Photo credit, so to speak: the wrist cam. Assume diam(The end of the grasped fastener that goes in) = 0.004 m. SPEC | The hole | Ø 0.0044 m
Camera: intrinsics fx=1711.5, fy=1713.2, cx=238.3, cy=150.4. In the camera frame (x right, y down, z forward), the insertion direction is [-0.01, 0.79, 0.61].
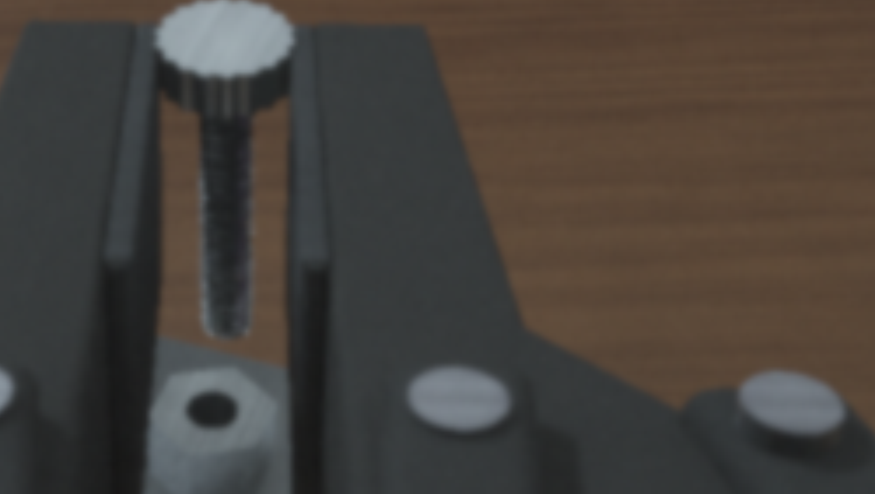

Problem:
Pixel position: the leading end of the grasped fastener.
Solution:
[227, 323]

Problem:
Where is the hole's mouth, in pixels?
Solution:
[212, 410]

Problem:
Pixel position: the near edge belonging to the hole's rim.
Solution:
[212, 429]

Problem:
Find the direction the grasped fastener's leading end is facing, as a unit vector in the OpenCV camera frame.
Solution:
[0.00, 0.79, 0.61]

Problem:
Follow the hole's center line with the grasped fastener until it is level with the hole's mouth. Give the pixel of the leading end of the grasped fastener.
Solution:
[227, 414]

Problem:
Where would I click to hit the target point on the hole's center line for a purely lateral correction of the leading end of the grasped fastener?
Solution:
[211, 319]

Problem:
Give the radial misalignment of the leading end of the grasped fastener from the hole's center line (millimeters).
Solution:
1.3 mm

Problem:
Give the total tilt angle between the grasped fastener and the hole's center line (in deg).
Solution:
1 degree
